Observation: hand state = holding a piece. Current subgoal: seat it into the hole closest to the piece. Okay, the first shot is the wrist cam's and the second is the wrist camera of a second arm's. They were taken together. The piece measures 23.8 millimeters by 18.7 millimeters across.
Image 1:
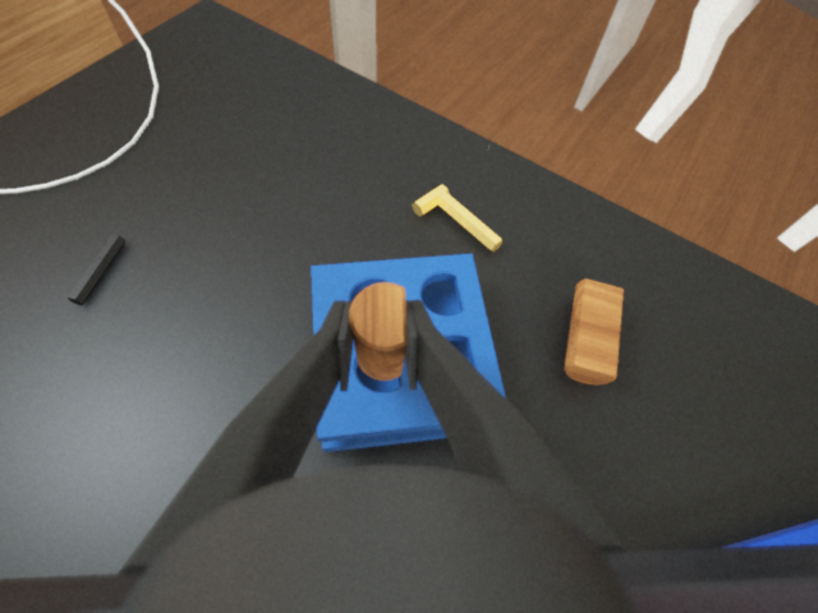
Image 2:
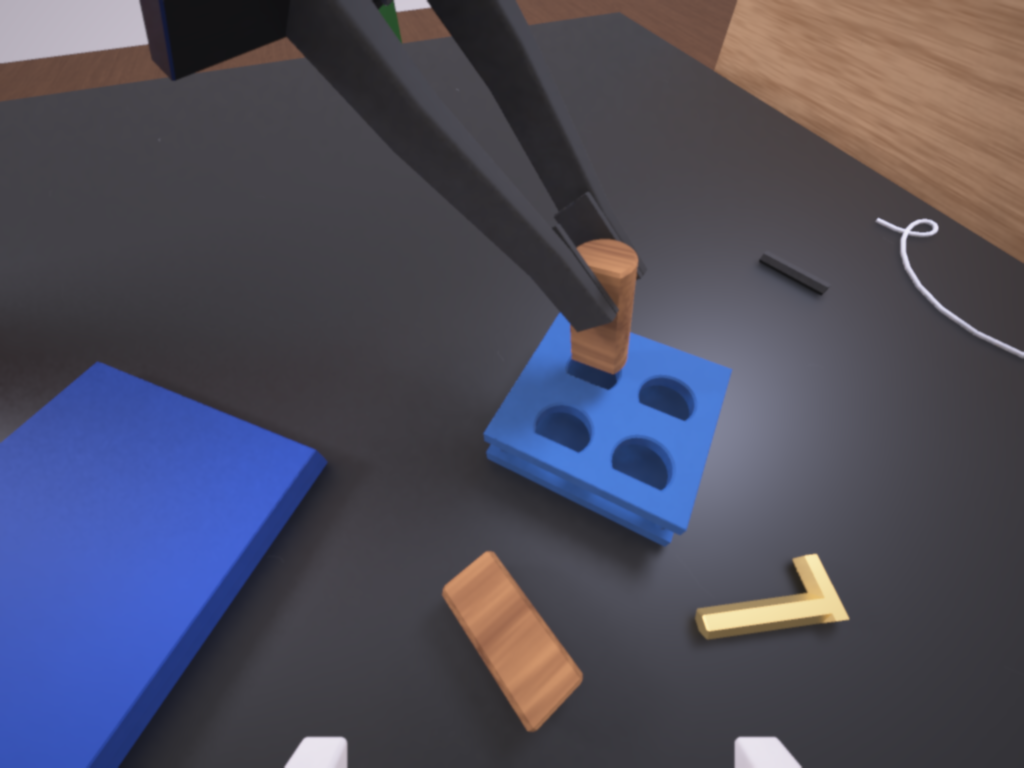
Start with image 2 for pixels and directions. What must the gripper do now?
Tilt the piece's tail end 8.8 degrees right and 2.5 degrees toward the camera, pivoting on its leading end. Turn it 5.0 degrees counterclockwise, as seen from its tail end. Shift the piece 1 mm left and 1 mm away from the camera. Then guide it straight in.

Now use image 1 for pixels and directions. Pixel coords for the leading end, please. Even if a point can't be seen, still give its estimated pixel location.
[384, 353]

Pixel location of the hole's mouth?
[382, 365]

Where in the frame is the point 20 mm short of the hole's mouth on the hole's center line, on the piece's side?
[382, 347]

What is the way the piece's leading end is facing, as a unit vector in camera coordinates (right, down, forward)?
[-0.05, 0.34, 0.94]

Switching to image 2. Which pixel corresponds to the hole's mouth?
[593, 369]

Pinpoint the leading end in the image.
[599, 357]

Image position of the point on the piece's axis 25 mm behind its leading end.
[600, 314]

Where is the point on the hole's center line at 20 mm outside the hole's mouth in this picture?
[601, 341]

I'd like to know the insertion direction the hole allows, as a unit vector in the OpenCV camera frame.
[0.01, 0.56, 0.83]

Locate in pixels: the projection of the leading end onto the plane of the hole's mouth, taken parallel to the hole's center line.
[595, 371]

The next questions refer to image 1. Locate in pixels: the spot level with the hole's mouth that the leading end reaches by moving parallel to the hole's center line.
[384, 363]
